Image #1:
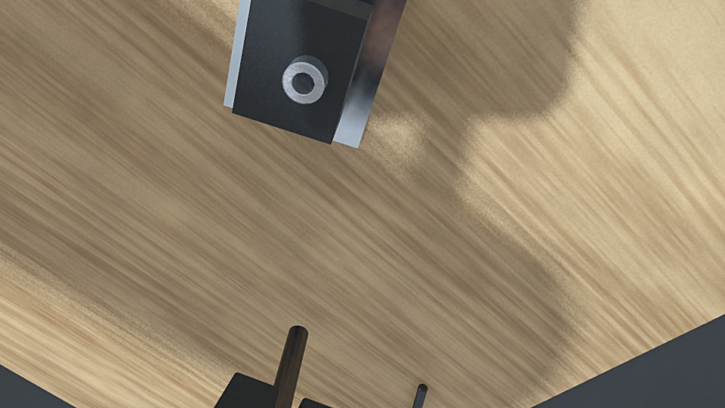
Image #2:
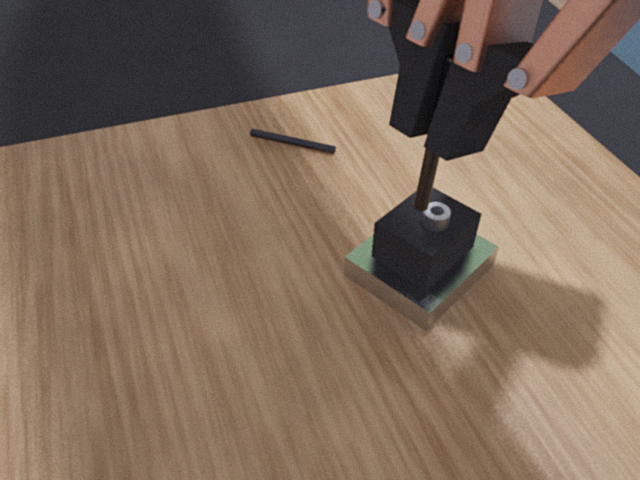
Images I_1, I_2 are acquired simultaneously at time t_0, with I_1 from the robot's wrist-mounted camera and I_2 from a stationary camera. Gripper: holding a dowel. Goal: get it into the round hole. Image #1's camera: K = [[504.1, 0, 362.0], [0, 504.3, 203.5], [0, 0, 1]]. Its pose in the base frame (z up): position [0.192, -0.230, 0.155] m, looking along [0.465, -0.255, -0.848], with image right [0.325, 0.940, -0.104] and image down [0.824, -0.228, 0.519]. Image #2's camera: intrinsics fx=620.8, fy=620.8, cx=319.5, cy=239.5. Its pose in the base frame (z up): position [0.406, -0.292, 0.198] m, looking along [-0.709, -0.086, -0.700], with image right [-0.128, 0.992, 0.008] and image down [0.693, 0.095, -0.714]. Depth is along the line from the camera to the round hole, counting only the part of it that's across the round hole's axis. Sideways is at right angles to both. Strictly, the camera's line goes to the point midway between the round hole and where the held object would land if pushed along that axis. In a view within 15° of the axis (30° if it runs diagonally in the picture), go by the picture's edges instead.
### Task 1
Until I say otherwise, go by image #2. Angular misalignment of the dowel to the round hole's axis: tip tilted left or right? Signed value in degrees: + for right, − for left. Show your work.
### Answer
Tip at (420, 207)
30 mm back along its center line: (439, 121)
If it were straight, that would be at (434, 122)
The difference has a component of 4.9 px right
At about 3.81 px/mm, that's 4.9 / 3.81 = 1.3 mm
Its rear end leans asin(1.3 / 30) = 2° that way, so its tip points left
=> -2

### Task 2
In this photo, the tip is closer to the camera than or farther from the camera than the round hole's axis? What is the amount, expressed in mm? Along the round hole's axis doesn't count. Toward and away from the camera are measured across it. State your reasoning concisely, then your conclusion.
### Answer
Image #2: tip at (420, 207), round hole at (437, 210)
Image #1: tip at (299, 331), round hole at (302, 84)
Let g be the gap along the axis, d the offset away from image #2's camera, and s the offset to the right in image #2
s ≈ -5.7 mm
In image #2 it looks -0.2 mm out along the axis: 0.76 g + 0.65 d + 0.01 s = -0.2
In image #1 it looks 46.1 mm out along the axis: 0.37 g - 0.63 d - 0.68 s = 46.1
Solving: g = 38.0 mm, d = -44.7 mm
=> 44.7 mm closer

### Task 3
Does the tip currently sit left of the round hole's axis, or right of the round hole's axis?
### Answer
Left

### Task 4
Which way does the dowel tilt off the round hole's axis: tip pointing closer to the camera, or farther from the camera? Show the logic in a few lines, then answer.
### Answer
If it were straight, the dowel would be seen about 49° from end-on
It's seen about 52° from end-on
Its rear end leans 52 - 49 = 3° farther from the camera, so its tip points closer to the camera
=> Closer
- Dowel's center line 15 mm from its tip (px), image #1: (285, 384)
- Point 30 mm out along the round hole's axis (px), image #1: (271, 133)
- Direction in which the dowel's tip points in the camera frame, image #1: [0.07, -0.48, 0.88]
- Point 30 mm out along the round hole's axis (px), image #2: (449, 147)
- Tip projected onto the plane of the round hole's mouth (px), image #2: (406, 291)
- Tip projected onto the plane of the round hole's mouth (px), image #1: (326, 234)

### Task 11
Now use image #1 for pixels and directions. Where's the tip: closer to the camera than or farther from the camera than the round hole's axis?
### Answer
Farther

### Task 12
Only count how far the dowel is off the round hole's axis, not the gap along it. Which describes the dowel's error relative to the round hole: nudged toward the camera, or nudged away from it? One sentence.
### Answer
It's nudged away from the camera.

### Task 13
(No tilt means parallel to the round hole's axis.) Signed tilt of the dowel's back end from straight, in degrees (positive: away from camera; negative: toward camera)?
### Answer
-3°
